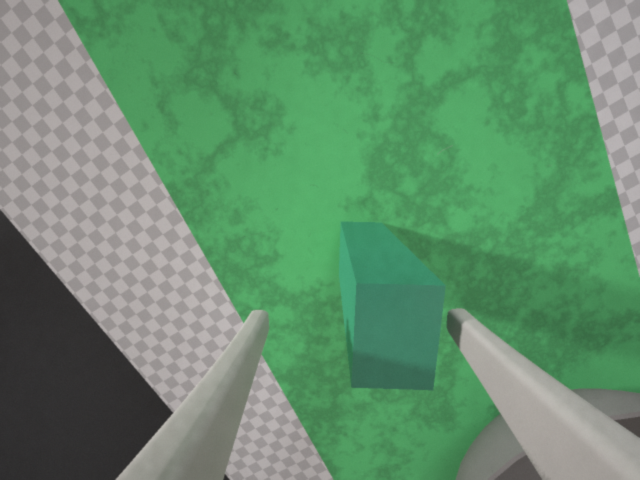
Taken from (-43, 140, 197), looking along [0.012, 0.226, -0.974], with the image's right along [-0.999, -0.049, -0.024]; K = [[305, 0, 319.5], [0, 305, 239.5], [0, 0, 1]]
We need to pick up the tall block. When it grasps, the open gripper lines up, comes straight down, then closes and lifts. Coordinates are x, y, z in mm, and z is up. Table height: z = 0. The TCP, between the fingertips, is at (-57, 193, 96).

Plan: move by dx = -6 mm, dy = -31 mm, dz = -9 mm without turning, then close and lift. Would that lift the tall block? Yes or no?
No

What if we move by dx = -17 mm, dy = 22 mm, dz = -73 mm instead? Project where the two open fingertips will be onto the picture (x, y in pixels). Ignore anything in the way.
(319, 297) and (424, 296)

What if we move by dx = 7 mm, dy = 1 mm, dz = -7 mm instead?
(252, 313) and (420, 312)
